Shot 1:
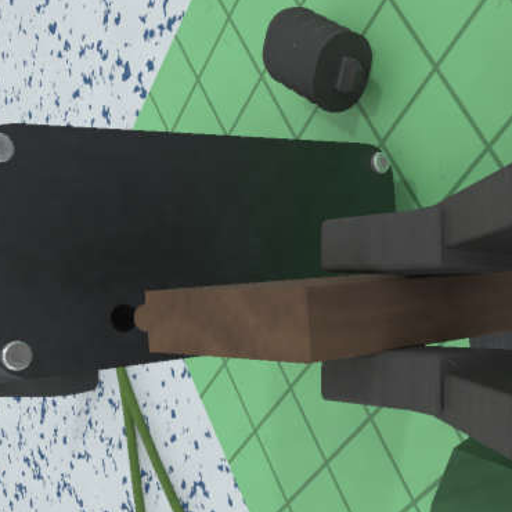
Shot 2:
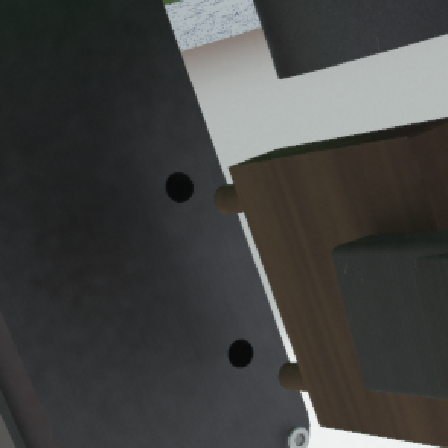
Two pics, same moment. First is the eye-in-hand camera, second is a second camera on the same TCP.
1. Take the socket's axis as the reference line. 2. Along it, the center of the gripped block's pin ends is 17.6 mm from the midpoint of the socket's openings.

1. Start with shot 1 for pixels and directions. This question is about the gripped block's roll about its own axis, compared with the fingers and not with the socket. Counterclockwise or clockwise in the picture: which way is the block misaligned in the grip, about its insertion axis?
counterclockwise
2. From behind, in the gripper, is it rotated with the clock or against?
against
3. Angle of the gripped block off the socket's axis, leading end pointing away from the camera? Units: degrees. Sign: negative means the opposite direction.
0
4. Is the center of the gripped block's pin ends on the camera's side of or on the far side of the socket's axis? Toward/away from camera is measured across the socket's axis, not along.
camera's side
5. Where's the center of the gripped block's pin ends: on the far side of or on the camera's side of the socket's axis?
camera's side
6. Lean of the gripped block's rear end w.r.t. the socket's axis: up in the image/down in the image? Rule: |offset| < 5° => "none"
none
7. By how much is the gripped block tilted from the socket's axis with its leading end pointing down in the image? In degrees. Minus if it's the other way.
0
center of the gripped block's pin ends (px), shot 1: (225, 309)
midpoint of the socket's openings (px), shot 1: (200, 310)
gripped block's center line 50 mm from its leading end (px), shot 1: (371, 310)
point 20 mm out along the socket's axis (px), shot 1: (245, 310)
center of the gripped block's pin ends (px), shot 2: (257, 289)
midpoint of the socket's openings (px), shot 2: (210, 272)
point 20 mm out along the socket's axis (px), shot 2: (260, 272)
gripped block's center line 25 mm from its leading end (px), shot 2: (330, 290)
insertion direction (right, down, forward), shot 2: [-0.69, -0.01, 0.72]
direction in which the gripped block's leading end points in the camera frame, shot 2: [-0.70, 0.00, 0.72]
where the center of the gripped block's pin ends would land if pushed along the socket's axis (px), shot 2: (214, 289)
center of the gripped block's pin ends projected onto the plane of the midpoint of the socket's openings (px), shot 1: (186, 310)
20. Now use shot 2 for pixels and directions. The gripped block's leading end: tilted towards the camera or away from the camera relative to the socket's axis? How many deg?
0°
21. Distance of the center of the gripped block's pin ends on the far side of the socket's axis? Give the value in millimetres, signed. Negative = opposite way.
1
